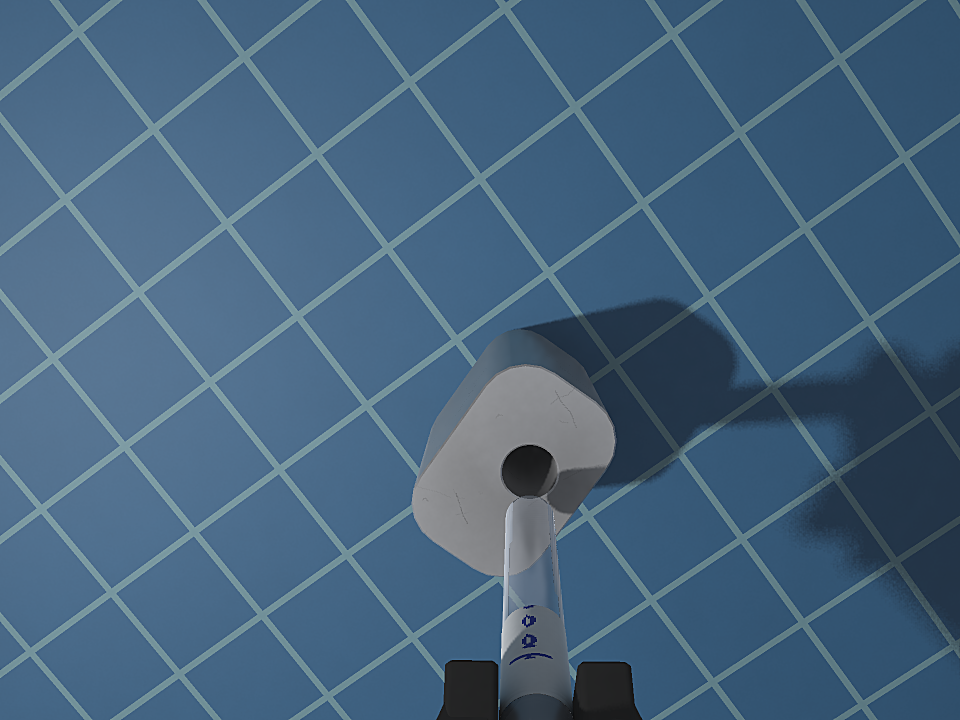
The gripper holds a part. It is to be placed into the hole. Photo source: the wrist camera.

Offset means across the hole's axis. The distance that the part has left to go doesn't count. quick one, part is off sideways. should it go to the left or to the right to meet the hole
to the right

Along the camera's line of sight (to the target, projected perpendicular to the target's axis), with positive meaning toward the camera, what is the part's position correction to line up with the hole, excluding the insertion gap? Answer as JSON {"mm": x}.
{"mm": 5.5}

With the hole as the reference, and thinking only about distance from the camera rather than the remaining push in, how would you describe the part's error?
Further from the camera than the target

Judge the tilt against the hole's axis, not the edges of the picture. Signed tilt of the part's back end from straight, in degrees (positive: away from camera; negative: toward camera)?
+2.9°

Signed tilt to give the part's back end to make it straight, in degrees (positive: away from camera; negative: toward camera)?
-2.9°
